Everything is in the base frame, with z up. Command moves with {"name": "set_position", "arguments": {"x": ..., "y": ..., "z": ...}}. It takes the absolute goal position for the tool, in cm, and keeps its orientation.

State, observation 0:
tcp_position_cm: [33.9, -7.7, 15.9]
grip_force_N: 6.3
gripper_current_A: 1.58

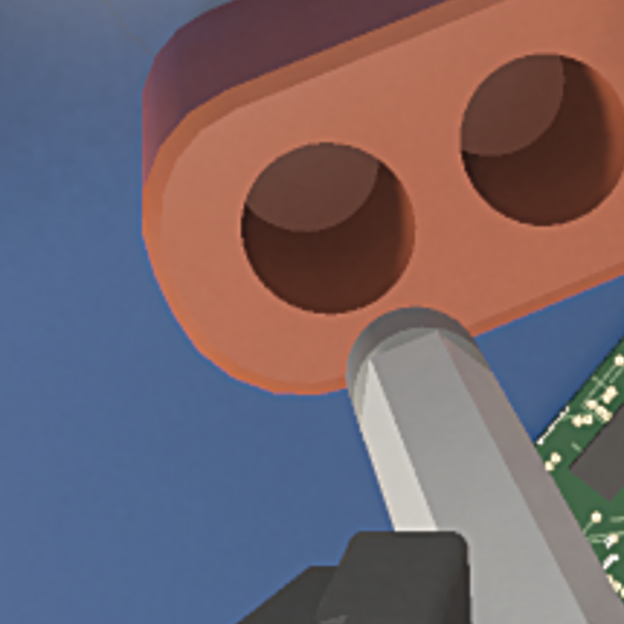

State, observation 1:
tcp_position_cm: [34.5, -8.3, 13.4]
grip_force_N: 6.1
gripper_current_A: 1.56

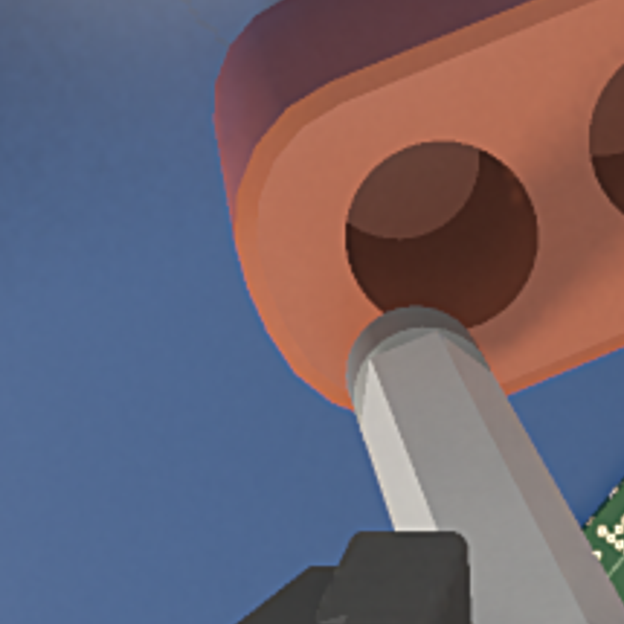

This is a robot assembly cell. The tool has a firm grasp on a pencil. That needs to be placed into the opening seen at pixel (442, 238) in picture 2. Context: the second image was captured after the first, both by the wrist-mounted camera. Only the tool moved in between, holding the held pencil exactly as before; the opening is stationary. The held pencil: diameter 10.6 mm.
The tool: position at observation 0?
[33.9, -7.7, 15.9]
